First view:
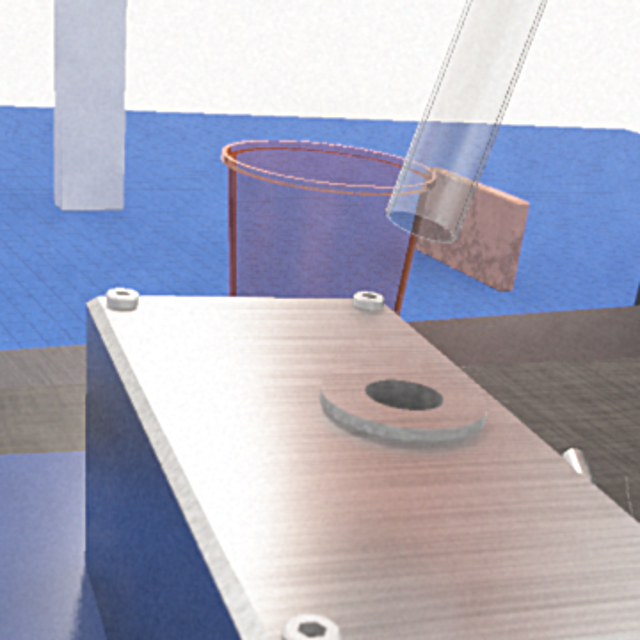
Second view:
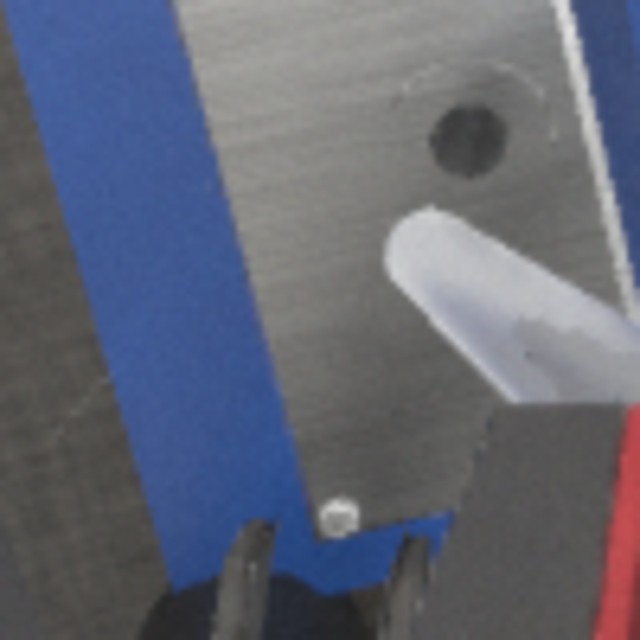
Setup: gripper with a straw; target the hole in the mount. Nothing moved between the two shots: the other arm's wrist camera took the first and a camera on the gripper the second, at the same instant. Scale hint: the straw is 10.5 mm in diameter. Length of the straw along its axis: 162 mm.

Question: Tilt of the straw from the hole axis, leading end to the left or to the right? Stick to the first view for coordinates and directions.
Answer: left

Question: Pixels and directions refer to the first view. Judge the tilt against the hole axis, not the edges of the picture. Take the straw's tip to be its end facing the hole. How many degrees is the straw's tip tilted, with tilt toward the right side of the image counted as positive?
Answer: -12°
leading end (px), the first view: (421, 226)

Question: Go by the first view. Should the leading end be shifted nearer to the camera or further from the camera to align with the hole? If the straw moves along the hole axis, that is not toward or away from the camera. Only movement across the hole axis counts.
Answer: further
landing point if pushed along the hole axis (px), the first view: (395, 399)
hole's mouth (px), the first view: (404, 394)
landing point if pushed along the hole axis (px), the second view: (458, 154)
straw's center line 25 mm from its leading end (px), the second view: (455, 274)
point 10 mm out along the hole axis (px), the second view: (458, 175)
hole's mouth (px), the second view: (470, 141)
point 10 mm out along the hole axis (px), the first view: (414, 330)
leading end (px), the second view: (425, 250)
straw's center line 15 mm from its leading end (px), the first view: (460, 124)

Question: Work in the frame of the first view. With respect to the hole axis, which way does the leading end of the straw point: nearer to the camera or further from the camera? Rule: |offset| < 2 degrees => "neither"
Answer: nearer

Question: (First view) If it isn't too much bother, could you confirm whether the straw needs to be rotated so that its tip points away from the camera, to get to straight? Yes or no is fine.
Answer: Yes

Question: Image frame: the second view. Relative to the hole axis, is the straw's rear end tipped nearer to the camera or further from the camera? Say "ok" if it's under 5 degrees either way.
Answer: nearer

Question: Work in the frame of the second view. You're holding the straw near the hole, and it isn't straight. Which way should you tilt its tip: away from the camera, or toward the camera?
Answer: toward
